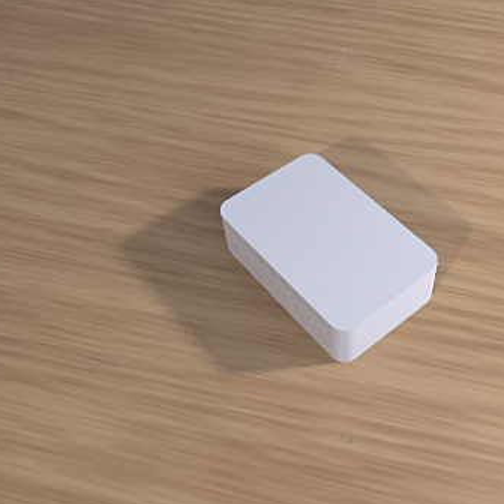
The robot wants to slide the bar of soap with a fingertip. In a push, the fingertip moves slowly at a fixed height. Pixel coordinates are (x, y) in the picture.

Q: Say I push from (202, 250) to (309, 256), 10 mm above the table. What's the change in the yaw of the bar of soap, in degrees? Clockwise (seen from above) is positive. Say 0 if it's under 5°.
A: 13
